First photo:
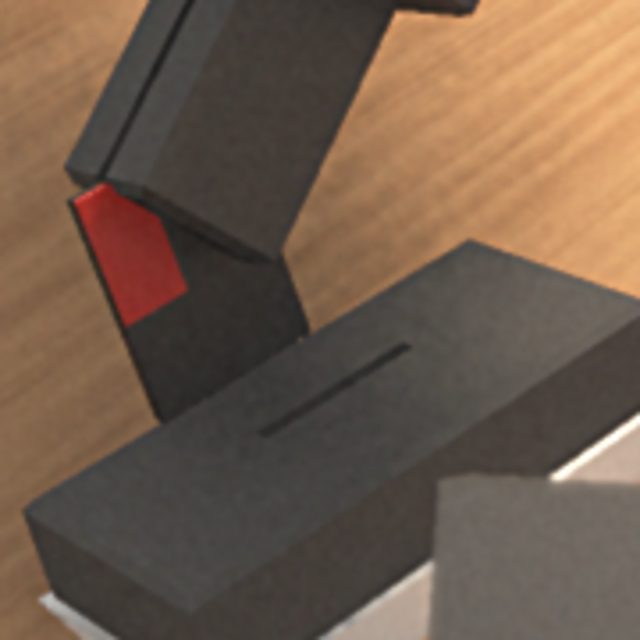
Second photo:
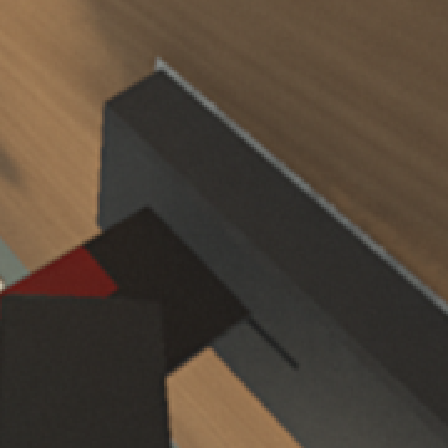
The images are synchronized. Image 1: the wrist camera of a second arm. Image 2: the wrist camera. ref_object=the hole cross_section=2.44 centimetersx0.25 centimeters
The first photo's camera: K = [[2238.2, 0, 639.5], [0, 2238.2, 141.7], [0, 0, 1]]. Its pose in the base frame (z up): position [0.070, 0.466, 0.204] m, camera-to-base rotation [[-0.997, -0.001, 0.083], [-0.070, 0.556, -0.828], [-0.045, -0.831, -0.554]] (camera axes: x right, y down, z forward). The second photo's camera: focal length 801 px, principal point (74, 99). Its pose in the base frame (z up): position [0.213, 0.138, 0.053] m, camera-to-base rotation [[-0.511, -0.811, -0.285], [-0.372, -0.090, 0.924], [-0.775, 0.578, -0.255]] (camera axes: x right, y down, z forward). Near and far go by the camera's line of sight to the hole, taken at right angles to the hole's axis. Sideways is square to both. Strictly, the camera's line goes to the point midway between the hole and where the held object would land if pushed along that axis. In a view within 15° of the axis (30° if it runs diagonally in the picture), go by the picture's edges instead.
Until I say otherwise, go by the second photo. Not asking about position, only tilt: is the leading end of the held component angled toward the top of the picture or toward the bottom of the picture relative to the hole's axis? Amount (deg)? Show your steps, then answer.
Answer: Leading end at (196, 258)
10 mm back along its center line: (149, 289)
If it were straight, that would be at (149, 294)
The difference has a component of 3.2 px toward the top of the picture
At about 6.72 px/mm, that's 3.2 / 6.72 = 0.5 mm
Its back end leans asin(0.5 / 10) = 3° that way, so its leading end points toward the bottom of the picture
Answer: 3° down
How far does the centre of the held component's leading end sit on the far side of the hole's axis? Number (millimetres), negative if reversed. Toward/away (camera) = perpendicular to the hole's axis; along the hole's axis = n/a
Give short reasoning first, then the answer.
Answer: The second photo: leading end at (196, 258), hole at (241, 311)
The first photo: leading end at (236, 376), hole at (336, 388)
Let g be the gap along the axis, d the offset away from the second photo's camera, and s the offset downward in the second photo
s ≈ -10.7 mm
In the second photo it looks 0.3 mm out along the axis: 0.9 g + 0.43 d + 0.02 s = 0.3
In the first photo it looks 5.3 mm out along the axis: 0.87 g - 0.48 d + 0.11 s = 5.3
Solving: g = 3.8 mm, d = -6.7 mm
Answer: -6.7
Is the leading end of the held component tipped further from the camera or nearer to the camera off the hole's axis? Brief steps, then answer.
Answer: If it were straight, the held component would be seen about 65° from end-on
It's seen about 60° from end-on
Its back end leans 65 - 60 = 5° nearer to the camera, so its leading end points further from the camera
Answer: further
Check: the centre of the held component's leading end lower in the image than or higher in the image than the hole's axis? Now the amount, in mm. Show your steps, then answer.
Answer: Leading end at (196, 258), hole at (241, 311)
Gap along the axis ≈ 3.8 mm
Pushed straight in, it lands at (213, 246)
Its miss has a component of 68.7 px toward the top of the picture
Scale that way ≈ 6.42 px/mm
Offset = 68.7 / 6.42 = 10.7 mm
Answer: 10.7 mm higher
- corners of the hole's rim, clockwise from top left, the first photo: (255, 432), (402, 342), (413, 346), (267, 438)
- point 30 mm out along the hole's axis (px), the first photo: (277, 185)
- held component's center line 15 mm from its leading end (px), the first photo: (196, 275)
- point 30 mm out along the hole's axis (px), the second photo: (99, 425)
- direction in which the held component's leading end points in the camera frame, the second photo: [0.80, -0.38, 0.47]
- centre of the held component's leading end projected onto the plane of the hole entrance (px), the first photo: (243, 400)
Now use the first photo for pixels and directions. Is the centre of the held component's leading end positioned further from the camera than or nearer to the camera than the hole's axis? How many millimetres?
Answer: 4.4 mm further
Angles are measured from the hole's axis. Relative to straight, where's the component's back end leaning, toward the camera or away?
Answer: It's leaning away from the camera.
